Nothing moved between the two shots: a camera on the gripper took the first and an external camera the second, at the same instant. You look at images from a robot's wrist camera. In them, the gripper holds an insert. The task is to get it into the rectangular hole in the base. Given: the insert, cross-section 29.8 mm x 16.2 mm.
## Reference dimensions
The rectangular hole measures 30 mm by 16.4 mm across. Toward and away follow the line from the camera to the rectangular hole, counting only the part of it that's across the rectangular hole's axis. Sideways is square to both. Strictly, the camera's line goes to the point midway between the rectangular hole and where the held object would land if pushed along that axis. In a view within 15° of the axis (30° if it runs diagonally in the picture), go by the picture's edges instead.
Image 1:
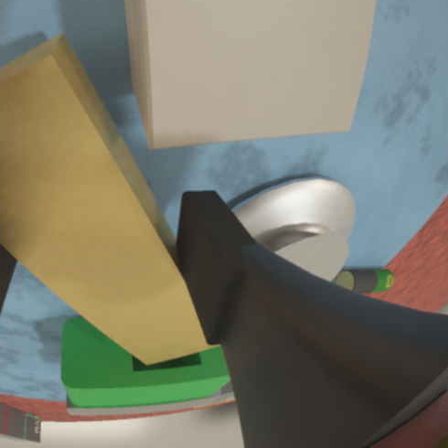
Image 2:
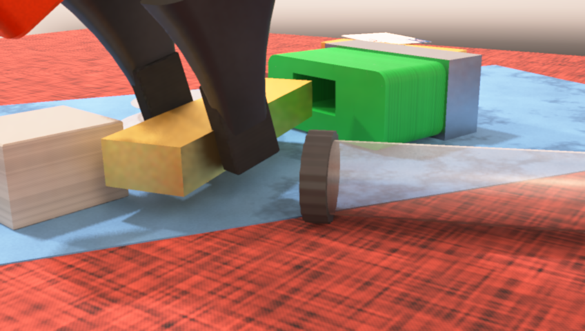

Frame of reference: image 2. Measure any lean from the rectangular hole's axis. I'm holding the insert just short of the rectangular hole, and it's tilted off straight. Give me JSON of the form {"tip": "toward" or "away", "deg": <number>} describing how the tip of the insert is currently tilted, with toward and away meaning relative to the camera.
{"tip": "away", "deg": 26.2}
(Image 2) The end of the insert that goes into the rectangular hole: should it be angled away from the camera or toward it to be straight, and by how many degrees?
Toward the camera, 26.2°
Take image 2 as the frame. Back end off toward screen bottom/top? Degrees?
Toward screen bottom, 7.6°
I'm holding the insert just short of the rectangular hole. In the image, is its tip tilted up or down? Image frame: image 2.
Up
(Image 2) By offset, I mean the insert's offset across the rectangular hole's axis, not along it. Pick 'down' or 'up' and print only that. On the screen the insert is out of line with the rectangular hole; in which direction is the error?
up
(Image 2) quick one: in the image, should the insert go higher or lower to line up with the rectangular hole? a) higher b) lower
b
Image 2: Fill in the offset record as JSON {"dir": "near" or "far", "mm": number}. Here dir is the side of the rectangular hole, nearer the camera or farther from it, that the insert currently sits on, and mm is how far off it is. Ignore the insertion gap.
{"dir": "far", "mm": 2}
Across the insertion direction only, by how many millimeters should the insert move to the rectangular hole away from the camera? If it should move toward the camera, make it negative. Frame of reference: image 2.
-2 mm
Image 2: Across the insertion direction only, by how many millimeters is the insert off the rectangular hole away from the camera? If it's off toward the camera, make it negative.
+2 mm
